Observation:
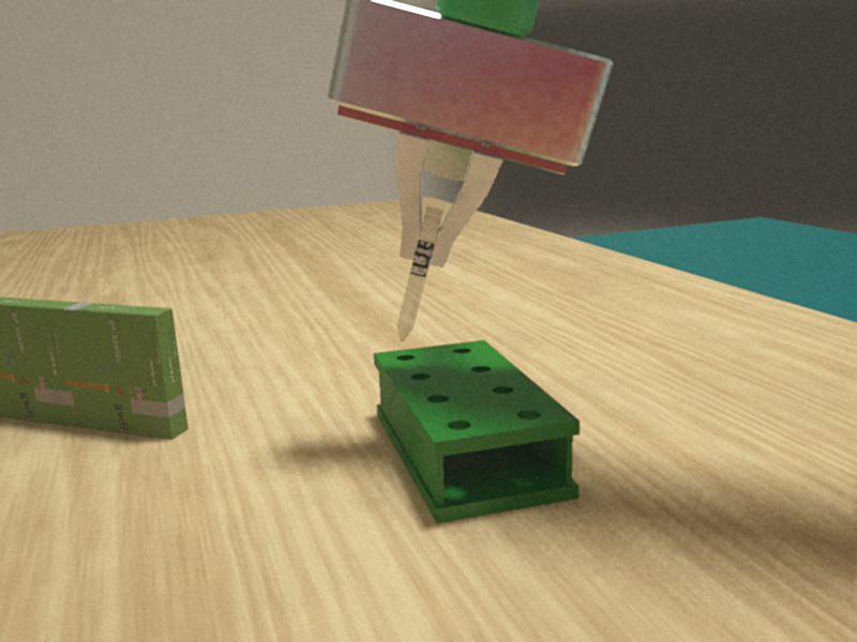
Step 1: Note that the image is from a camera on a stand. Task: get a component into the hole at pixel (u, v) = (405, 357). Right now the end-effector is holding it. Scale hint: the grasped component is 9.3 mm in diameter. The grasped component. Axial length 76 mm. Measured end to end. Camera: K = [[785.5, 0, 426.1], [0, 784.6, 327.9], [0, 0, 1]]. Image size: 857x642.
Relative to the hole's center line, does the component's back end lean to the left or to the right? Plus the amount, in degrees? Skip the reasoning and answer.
17 degrees right
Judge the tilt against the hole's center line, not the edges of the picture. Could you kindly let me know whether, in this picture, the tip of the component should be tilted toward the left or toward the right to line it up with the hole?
The tip should be tilted toward the right.
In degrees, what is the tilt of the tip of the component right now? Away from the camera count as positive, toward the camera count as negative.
-7°
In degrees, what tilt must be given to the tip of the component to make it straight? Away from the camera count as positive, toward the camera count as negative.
+7°
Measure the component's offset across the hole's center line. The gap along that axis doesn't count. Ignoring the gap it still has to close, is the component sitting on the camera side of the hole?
Yes
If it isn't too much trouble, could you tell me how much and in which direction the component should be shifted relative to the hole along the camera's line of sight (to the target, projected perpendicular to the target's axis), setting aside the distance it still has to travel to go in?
27.0 mm away from the camera
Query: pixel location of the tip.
(401, 340)
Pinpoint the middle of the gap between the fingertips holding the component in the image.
(422, 258)
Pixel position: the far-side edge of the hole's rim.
(405, 354)
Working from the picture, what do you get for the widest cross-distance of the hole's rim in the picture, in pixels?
19
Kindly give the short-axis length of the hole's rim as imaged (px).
6
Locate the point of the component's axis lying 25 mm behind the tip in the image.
(412, 297)
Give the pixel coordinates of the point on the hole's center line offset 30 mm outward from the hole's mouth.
(403, 309)
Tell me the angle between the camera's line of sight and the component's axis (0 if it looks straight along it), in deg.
80
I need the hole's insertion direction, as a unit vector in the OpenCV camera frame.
[0.04, 0.96, 0.29]
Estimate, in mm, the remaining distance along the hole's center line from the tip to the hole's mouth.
19.1 mm
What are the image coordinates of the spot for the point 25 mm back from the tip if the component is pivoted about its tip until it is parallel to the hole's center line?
(399, 297)
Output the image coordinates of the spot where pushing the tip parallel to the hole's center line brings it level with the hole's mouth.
(402, 372)
